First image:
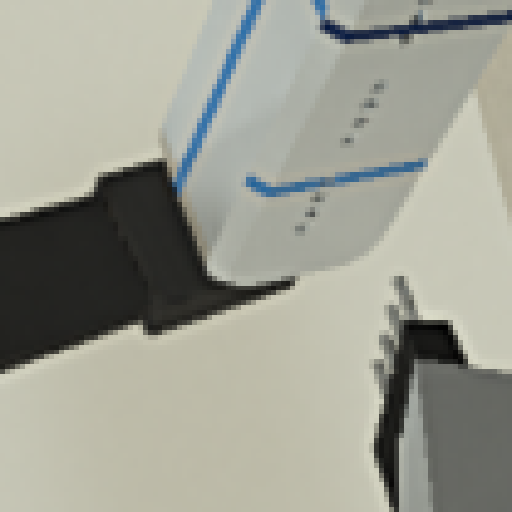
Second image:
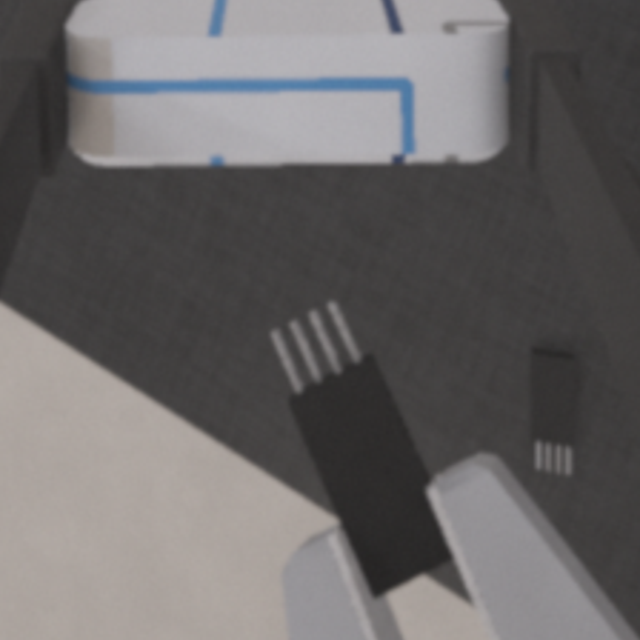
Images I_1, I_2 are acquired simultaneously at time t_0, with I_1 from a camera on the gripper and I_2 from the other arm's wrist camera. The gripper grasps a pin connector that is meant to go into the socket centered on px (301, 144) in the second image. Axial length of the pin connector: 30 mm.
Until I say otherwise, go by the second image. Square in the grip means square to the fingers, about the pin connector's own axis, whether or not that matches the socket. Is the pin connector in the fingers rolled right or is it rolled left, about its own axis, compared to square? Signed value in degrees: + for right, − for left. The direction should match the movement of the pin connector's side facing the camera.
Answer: 4
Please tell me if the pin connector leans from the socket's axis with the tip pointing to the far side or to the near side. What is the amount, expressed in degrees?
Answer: 19 degrees to the far side
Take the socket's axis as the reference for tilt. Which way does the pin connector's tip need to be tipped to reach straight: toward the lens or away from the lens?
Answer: Toward the lens, by 19°.
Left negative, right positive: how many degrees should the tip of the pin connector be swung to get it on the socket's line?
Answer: 25°
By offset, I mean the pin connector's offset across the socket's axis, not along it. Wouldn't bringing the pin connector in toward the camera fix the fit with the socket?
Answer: No
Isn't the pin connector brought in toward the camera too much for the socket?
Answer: Yes
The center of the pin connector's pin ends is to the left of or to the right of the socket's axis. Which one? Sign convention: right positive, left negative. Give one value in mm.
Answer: -0.1
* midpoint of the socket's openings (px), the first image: (365, 114)
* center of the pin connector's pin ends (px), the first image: (388, 323)
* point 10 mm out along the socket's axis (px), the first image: (412, 213)
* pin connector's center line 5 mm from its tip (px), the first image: (403, 364)
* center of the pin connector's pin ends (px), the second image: (303, 316)
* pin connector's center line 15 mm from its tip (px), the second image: (359, 442)
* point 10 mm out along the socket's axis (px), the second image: (302, 222)
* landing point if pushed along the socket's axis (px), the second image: (301, 164)
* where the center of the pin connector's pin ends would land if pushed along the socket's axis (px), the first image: (300, 124)
